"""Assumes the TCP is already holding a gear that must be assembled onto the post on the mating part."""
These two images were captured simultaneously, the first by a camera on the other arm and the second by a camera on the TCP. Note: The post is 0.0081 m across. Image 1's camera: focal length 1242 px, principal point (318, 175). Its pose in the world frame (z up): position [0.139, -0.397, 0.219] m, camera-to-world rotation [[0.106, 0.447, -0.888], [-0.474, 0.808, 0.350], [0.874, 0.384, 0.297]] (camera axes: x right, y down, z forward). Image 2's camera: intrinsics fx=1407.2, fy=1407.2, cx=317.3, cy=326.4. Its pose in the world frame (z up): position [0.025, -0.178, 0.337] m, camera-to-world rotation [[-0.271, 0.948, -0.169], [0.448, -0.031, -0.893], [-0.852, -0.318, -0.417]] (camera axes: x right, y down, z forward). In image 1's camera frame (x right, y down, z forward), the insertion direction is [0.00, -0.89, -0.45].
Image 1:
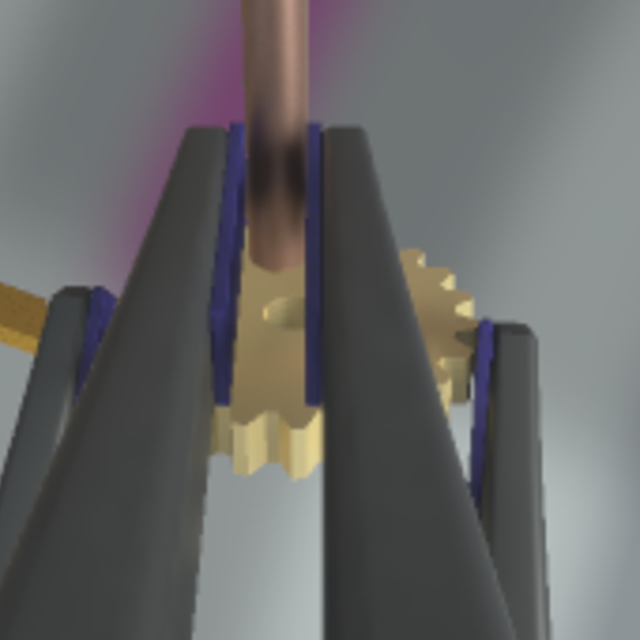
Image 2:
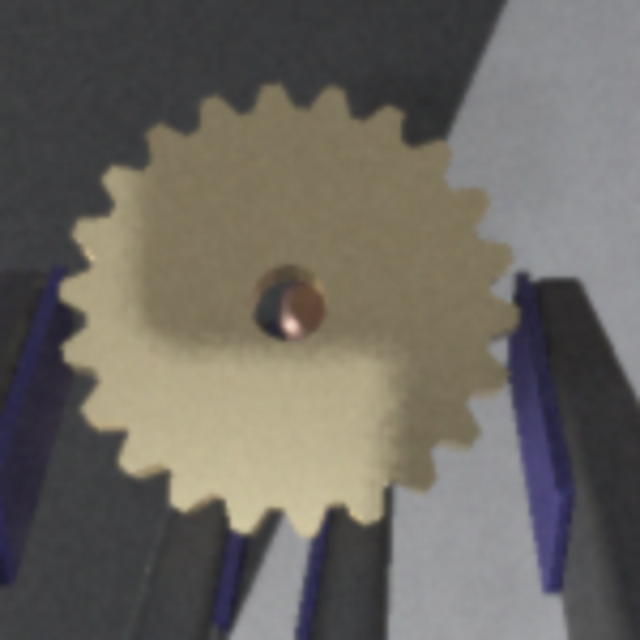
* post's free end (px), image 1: (278, 261)
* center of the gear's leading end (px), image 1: (294, 312)
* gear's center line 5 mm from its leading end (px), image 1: (295, 343)
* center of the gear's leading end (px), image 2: (291, 316)
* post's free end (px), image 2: (314, 307)
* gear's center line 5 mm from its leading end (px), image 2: (289, 307)
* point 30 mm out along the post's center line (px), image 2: (310, 247)
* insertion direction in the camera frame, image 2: [0.01, 0.18, 0.98]
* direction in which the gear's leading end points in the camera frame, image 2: [0.01, 0.18, 0.98]
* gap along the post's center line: 0.6 cm
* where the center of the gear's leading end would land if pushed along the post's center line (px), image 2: (292, 326)
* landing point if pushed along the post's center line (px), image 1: (294, 272)
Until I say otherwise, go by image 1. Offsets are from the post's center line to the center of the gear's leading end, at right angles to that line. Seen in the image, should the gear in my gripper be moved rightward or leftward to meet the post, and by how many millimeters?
Leftward, 2 mm
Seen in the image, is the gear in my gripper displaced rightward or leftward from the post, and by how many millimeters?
Rightward, 2 mm
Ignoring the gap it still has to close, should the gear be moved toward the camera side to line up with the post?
No
